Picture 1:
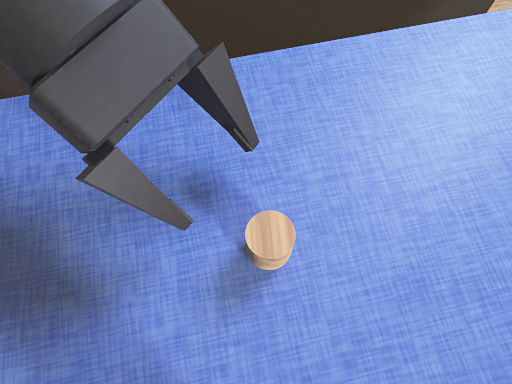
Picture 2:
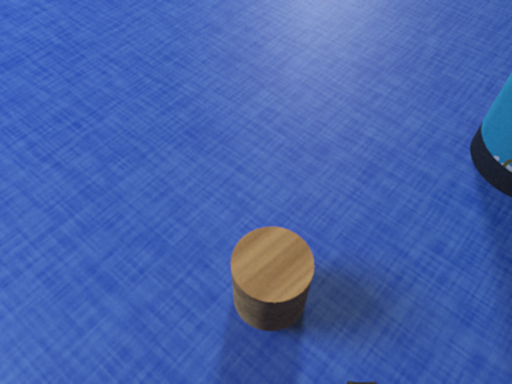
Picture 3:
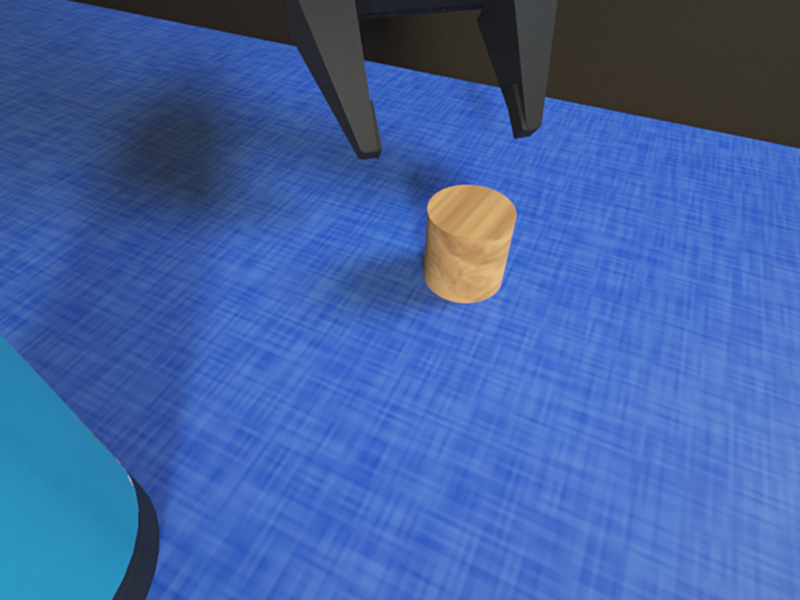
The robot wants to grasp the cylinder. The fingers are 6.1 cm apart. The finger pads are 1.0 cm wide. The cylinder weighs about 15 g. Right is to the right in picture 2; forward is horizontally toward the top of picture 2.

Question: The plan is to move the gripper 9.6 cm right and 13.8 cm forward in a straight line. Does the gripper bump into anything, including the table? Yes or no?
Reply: Yes
